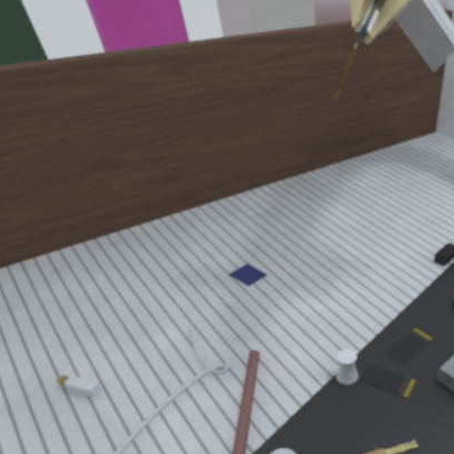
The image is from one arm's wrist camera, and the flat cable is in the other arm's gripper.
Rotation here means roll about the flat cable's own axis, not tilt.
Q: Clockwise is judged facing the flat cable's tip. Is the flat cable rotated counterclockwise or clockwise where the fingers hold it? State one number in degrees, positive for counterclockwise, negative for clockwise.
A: 17
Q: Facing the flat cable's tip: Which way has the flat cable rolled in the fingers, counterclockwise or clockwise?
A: Counterclockwise
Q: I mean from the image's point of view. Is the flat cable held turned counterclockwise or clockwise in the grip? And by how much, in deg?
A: 17 deg counterclockwise
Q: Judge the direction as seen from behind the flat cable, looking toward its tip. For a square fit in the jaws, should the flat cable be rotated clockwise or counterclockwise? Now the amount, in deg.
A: 17 deg counterclockwise
